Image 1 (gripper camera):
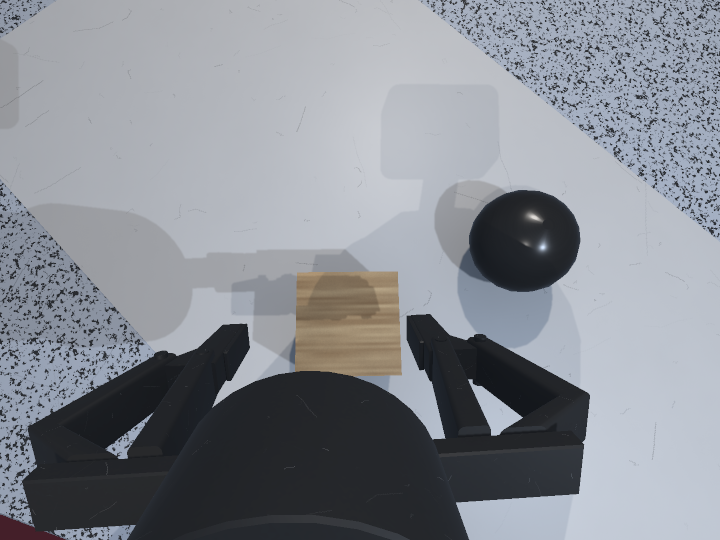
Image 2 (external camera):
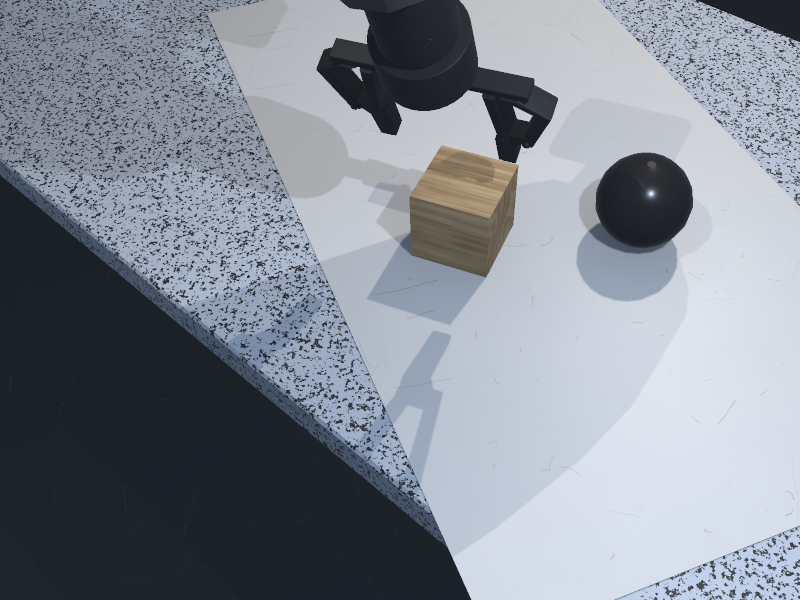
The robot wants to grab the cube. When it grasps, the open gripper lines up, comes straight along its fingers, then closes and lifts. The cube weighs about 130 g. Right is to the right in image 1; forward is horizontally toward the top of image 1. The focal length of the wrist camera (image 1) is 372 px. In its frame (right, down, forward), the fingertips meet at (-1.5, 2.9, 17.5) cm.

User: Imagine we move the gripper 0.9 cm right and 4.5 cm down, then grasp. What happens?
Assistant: It's held firmly, and lifts cleanly.

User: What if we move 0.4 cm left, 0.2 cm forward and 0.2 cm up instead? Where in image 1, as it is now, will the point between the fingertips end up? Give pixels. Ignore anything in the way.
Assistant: (319, 326)

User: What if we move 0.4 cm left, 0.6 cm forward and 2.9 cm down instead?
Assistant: (324, 322)
